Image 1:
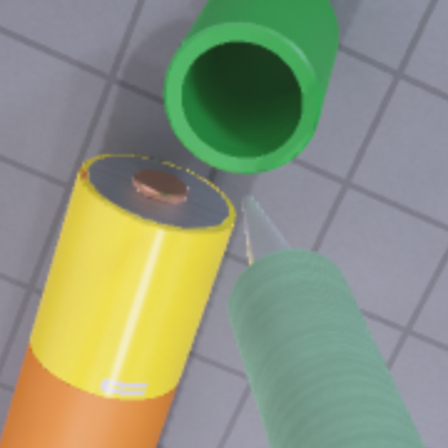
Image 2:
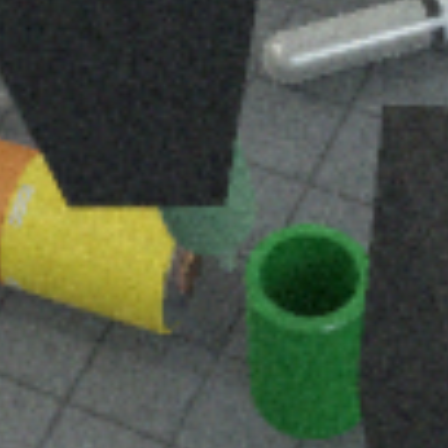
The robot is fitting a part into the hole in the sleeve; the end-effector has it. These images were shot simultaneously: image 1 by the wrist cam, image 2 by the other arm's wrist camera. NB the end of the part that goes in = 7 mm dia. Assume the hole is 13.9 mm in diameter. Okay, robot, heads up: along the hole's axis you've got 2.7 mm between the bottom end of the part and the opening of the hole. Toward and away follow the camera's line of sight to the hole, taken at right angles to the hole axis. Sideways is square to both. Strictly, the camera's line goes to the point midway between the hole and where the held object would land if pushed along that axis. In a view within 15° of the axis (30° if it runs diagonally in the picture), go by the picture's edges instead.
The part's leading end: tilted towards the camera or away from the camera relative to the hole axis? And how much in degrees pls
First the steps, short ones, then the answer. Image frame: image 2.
Leading end at [229, 267]
20 mm back along its center line: [213, 220]
If it were straight, that would be at [223, 180]
The difference has a component of 35.5 px towards the camera
At about 6.15 px/mm, that's 35.5 / 6.15 = 5.8 mm
Its back end leans asin(5.8 / 20) = 17° that way, so its leading end points away from the camera
Answer: Away, 17°

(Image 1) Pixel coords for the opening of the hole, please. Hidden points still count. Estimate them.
[242, 100]

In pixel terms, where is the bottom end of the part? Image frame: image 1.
[248, 200]

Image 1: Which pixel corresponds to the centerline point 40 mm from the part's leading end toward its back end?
[321, 385]

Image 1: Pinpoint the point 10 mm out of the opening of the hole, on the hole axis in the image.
[229, 129]

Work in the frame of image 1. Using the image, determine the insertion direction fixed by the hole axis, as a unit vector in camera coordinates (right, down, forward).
[0.00, -0.45, 0.89]

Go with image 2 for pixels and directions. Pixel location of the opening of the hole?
[309, 275]

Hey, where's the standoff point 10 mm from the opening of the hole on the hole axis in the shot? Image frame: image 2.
[308, 232]

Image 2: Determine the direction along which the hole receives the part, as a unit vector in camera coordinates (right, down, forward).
[0.09, 0.72, 0.69]

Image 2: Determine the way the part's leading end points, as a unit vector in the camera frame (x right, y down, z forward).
[0.17, 0.48, 0.86]

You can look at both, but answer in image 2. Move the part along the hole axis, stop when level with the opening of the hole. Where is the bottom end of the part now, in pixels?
[229, 279]

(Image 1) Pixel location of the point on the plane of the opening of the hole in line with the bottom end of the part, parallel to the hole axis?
[251, 191]

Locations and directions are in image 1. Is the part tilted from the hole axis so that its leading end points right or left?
Left

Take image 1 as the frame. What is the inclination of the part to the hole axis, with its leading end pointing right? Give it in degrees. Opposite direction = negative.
-17
